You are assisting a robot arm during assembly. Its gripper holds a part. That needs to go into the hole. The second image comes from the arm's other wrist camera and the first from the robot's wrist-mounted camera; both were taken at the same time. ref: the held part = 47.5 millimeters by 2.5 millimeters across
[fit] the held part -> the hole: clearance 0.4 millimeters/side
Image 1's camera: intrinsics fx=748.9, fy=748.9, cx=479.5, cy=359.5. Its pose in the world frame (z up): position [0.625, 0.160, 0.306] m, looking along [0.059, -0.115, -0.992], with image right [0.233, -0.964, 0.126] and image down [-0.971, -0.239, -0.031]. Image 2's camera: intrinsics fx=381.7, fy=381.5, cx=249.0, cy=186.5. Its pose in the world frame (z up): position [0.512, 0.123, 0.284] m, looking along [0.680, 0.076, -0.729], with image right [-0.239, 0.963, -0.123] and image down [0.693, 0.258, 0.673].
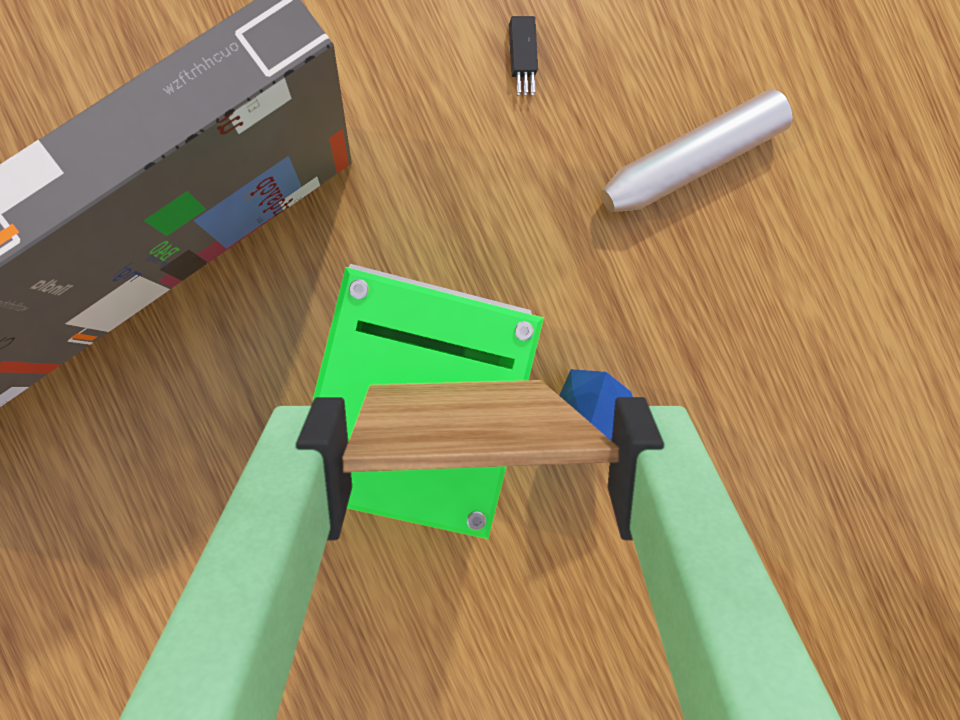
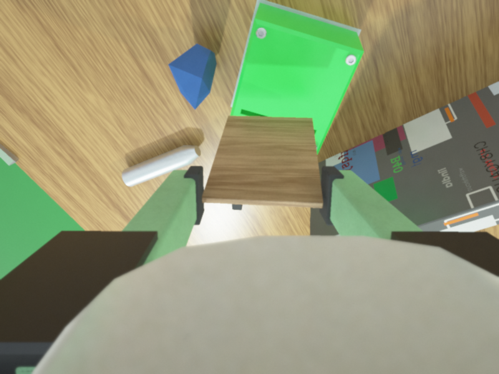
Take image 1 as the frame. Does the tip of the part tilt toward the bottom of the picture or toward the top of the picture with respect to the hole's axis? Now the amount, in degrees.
up, 4 deg

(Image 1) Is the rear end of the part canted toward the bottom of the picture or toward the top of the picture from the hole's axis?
down

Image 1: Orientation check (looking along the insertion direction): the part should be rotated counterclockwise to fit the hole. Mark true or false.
False

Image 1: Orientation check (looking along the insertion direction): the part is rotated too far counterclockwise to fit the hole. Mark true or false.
True

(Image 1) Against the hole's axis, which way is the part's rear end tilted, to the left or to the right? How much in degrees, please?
left, 1 deg

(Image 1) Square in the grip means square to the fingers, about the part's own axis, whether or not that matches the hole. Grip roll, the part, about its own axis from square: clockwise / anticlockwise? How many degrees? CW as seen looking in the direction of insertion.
anticlockwise, 1 deg

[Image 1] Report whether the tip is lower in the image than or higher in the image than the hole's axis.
lower

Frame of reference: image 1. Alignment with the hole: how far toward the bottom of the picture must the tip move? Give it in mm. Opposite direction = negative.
-11.1
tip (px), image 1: (456, 386)
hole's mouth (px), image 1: (436, 345)
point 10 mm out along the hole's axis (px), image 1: (437, 346)
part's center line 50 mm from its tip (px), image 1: (469, 423)
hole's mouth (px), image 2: (278, 122)
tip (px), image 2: (270, 118)
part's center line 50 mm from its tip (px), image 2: (265, 163)
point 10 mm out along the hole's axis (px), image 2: (277, 130)
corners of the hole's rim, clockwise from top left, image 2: (241, 109), (316, 130), (314, 134), (240, 113)
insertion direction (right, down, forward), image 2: [0.10, -0.62, 0.78]
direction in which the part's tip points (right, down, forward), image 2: [0.09, -0.56, 0.83]
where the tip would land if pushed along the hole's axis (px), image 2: (271, 105)
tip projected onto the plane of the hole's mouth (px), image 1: (451, 382)
